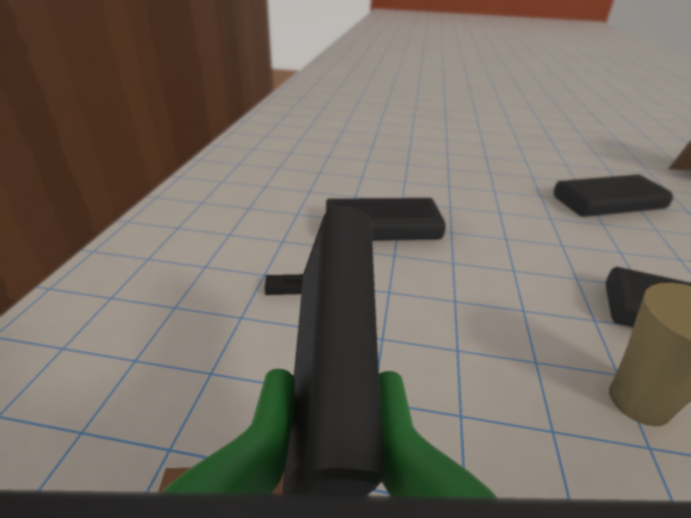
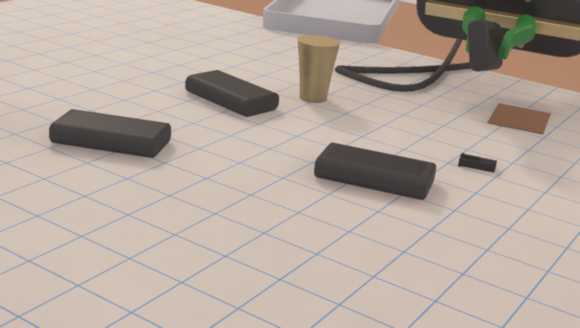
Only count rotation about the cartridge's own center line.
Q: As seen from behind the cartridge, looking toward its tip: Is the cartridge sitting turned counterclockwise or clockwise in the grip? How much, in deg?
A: clockwise, 15°
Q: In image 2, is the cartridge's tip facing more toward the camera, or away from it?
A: toward
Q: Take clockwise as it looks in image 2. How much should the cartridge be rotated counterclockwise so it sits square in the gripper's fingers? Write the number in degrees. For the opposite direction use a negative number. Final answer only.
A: -15
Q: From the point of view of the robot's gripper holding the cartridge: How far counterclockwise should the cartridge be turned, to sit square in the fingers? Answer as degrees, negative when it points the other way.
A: 15
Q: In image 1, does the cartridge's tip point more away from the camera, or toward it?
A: away
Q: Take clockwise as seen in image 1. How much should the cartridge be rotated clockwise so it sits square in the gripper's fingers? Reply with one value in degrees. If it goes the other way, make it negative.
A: -15
